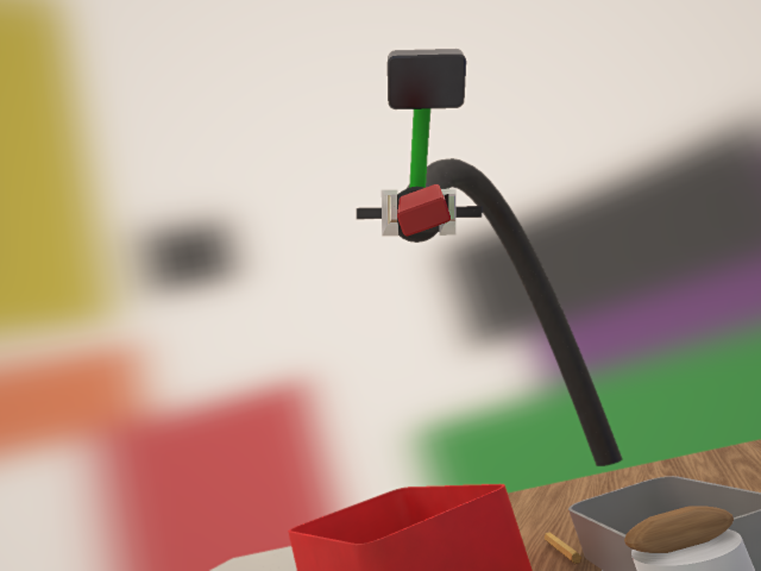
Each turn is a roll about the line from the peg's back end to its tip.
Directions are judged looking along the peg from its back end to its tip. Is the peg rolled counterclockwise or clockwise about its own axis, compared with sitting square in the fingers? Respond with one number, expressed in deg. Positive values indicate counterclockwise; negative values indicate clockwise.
-19
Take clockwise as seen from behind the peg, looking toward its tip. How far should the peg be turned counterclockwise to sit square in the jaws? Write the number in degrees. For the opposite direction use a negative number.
19
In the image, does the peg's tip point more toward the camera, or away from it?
toward
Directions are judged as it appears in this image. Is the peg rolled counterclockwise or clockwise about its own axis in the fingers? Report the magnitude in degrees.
19° counterclockwise
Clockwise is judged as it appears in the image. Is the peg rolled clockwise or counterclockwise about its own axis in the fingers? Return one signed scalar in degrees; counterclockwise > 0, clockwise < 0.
19
